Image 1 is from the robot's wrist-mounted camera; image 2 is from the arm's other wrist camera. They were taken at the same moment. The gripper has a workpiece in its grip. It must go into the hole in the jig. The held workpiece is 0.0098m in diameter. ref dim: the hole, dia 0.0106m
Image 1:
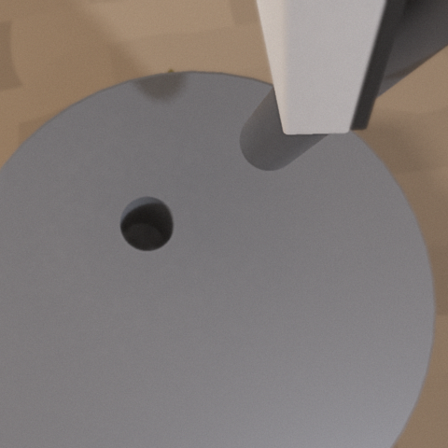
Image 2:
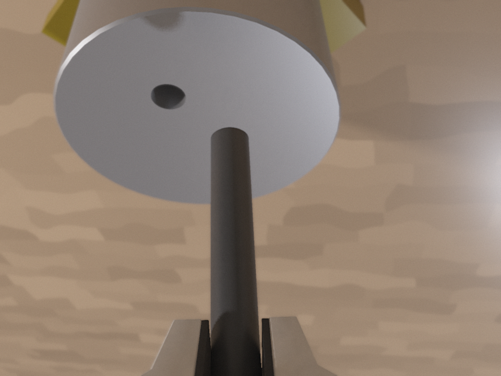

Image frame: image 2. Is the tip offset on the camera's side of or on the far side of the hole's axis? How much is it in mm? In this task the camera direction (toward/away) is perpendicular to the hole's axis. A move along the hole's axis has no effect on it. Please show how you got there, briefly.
Tip at (229, 137), hole at (168, 97)
Gap along the axis ≈ 24.5 mm
Pushed straight in, it lands at (229, 71)
Its miss has a component of 29.9 px towards the camera
Scale that way ≈ 2.54 px/mm
Offset = 29.9 / 2.54 = 11.8 mm
Answer: 11.8 mm to the camera's side
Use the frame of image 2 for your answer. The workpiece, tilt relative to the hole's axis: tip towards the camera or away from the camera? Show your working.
If it were straight, the workpiece would be seen about 50° from end-on
It's seen about 53° from end-on
Its rear end leans 53 - 50 = 3° away from the camera, so its tip points towards the camera
Answer: Towards
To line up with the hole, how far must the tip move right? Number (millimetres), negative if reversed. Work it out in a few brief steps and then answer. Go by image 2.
Tip at (229, 137), hole at (168, 97)
Gap along the axis ≈ 24.5 mm
Pushed straight in, it lands at (229, 71)
Its miss has a component of 59.3 px right
Scale that way ≈ 3.42 px/mm
Offset = 59.3 / 3.42 = 17.3 mm
Answer: -17.3
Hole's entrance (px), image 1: (147, 223)
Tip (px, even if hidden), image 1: (269, 140)
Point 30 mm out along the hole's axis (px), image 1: (154, 195)
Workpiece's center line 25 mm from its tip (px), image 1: (310, 101)
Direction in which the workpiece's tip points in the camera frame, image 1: [0.02, -0.05, 1.00]
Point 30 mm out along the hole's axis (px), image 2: (160, 178)
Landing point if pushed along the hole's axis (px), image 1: (244, 173)
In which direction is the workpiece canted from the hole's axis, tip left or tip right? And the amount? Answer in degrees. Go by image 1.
1° left
